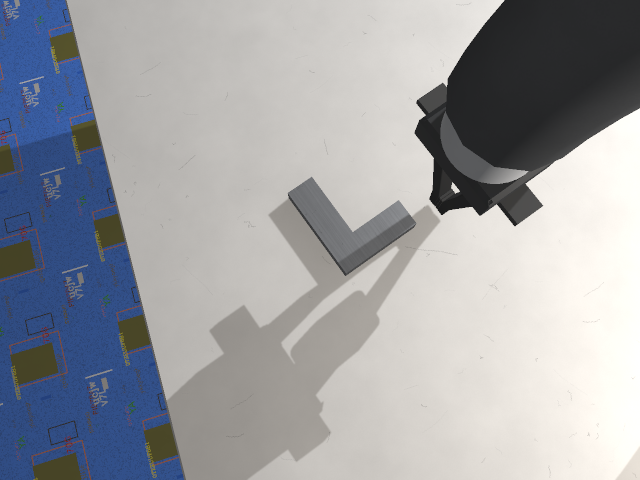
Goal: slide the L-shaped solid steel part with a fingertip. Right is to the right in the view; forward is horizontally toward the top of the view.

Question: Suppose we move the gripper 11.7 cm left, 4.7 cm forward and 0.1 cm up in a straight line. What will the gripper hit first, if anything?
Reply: Nothing
